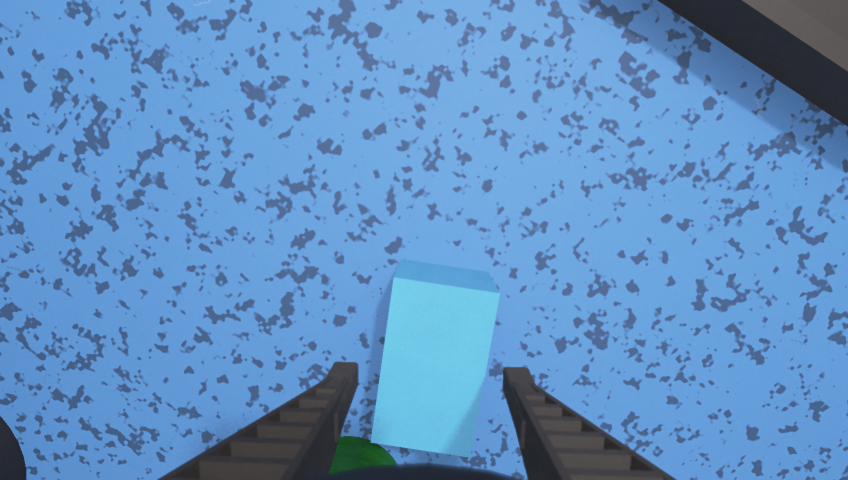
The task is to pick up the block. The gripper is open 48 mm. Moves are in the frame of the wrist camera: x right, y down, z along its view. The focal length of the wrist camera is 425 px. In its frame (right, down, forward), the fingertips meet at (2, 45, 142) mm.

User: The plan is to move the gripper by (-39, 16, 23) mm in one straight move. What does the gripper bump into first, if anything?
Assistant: The block

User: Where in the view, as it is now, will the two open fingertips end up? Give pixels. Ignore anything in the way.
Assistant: (267, 396) and (390, 400)

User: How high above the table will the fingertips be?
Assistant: 27 mm

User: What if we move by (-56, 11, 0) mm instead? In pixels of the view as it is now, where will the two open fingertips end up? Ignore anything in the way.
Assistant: (191, 407) and (333, 411)

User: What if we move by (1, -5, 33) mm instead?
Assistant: (373, 336) and (490, 339)

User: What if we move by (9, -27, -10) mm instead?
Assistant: (381, 298) and (535, 302)

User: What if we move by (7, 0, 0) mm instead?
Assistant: (378, 373) and (522, 378)
